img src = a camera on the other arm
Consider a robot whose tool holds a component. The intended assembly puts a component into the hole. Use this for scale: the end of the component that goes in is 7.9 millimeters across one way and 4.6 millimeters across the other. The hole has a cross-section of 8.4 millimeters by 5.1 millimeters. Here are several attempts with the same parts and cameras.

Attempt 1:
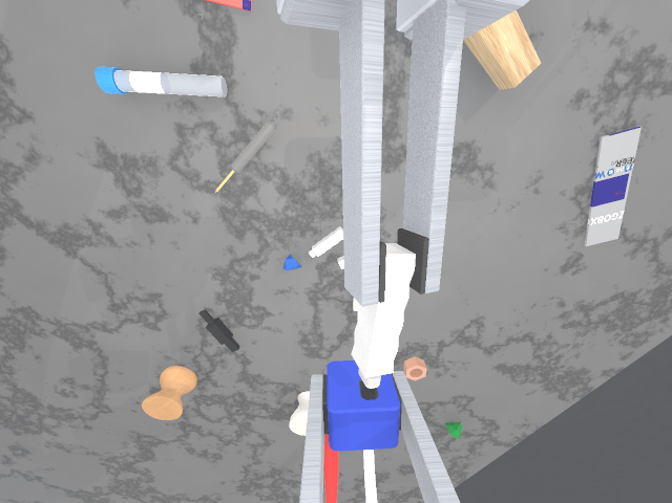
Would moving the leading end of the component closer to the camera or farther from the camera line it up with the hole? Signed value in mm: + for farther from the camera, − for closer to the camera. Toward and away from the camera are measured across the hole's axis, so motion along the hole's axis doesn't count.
3.1

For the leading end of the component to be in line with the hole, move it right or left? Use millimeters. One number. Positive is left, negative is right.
0.0

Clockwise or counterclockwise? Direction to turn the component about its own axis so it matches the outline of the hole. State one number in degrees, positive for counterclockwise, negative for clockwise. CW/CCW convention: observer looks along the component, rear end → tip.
-18

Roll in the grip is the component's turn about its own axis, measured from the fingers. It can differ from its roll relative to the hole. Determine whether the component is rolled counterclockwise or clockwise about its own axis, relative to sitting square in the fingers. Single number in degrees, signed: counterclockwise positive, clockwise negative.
0
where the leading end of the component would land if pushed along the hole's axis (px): (368, 396)

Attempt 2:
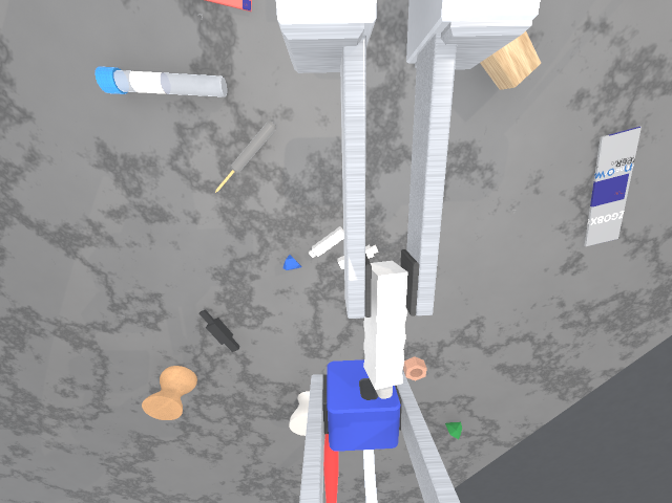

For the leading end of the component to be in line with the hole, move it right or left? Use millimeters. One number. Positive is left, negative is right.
4.3

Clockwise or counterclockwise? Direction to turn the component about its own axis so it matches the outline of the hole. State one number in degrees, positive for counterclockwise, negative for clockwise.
-12

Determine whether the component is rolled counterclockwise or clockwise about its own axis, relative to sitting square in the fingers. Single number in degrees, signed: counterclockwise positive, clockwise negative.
12
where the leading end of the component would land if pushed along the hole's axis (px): (382, 389)

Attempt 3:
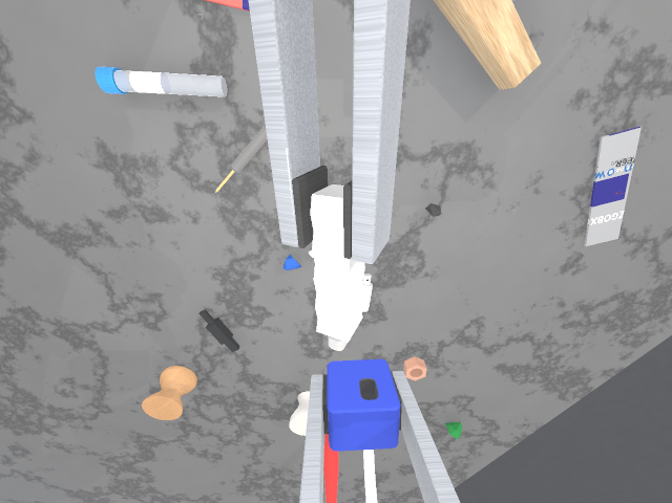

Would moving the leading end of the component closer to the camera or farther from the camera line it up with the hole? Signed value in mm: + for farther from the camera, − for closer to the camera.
6.4

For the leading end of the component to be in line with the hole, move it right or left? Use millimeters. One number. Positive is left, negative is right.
-8.4

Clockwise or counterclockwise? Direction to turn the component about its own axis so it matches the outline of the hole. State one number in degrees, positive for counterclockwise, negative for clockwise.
28

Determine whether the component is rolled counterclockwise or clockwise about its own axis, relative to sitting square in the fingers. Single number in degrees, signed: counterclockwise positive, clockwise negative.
0
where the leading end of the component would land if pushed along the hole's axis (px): (342, 404)
